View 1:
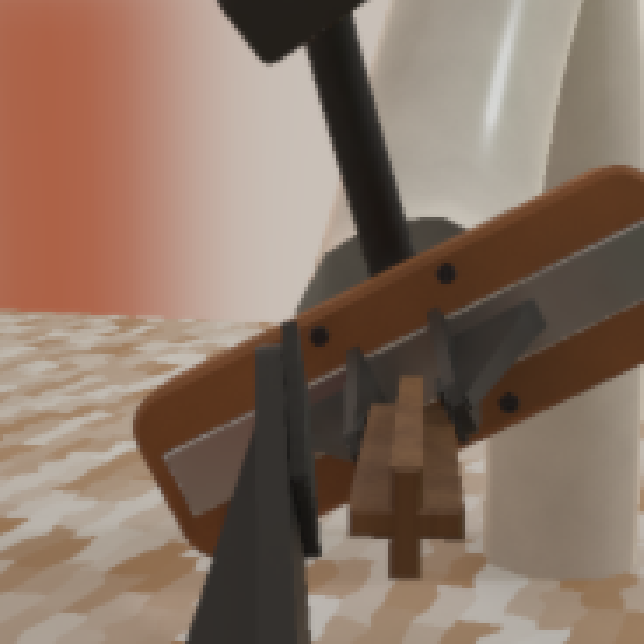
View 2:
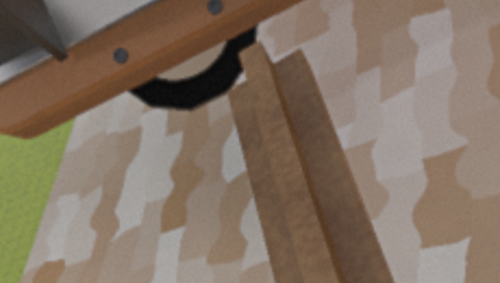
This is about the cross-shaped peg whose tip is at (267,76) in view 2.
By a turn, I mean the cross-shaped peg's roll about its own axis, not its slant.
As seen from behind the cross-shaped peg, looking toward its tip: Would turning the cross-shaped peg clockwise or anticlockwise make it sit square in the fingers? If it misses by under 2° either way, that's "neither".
clockwise
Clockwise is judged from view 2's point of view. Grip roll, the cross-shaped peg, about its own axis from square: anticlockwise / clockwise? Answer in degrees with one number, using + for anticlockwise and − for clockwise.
27.0
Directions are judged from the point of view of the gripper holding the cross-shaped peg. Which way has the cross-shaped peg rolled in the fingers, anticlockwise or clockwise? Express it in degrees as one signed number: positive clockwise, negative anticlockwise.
-27.0
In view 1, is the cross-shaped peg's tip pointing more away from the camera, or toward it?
toward
